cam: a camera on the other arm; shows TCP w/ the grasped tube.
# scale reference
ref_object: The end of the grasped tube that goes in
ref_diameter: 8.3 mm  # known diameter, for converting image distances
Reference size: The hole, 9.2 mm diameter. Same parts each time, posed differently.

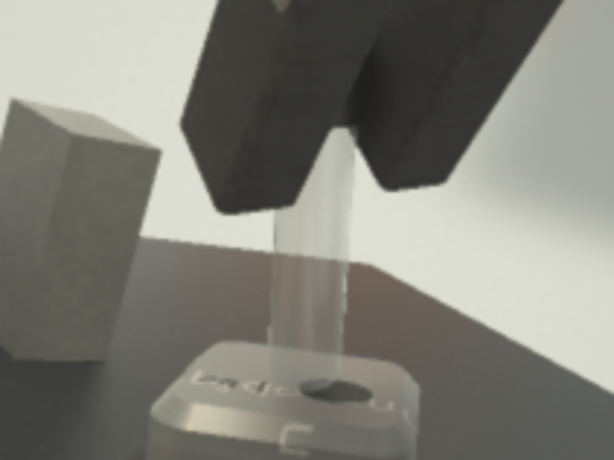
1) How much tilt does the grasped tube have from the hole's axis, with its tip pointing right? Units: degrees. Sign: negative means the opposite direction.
2

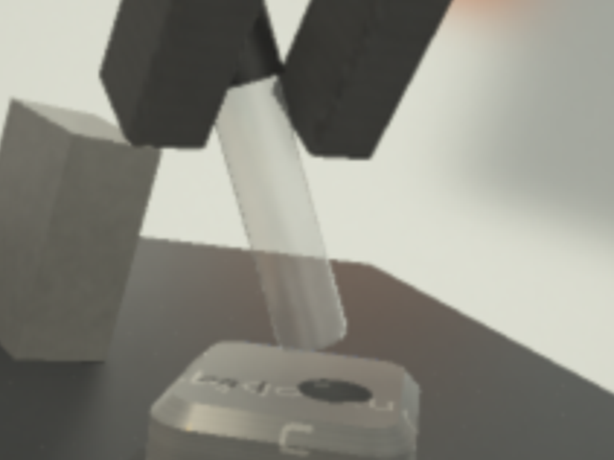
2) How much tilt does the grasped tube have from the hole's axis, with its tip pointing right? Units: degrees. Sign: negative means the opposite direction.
21

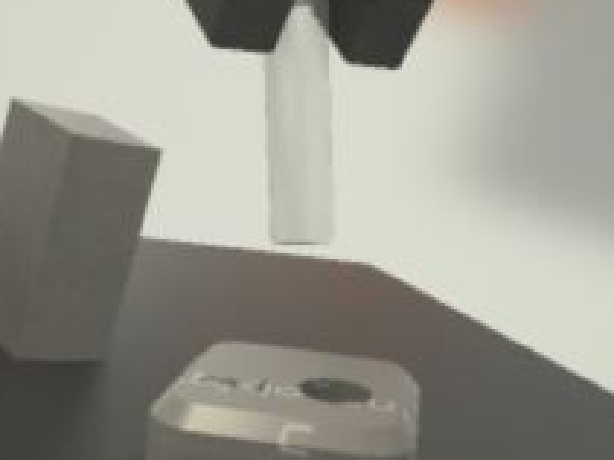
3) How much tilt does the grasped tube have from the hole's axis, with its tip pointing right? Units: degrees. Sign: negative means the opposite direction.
8

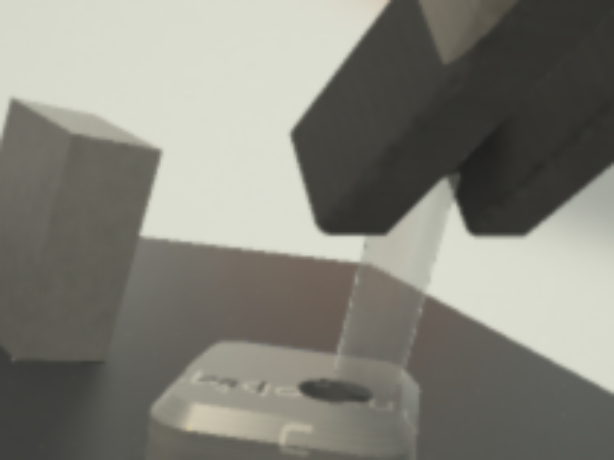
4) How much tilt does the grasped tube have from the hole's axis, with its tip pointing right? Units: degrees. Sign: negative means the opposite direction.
-6

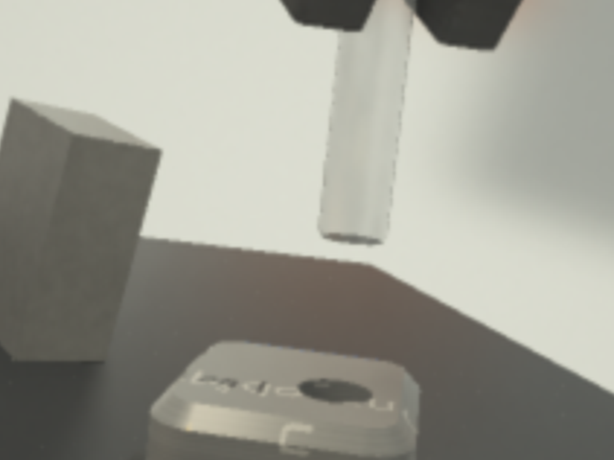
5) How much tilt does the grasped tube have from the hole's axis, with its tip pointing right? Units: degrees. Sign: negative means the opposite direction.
0

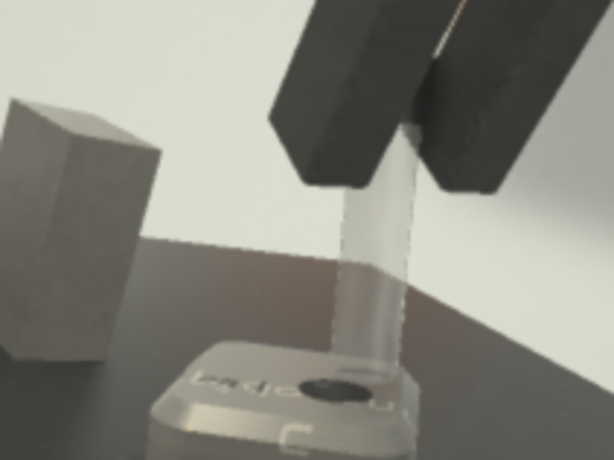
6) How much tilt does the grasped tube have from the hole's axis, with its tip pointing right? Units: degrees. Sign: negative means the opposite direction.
1
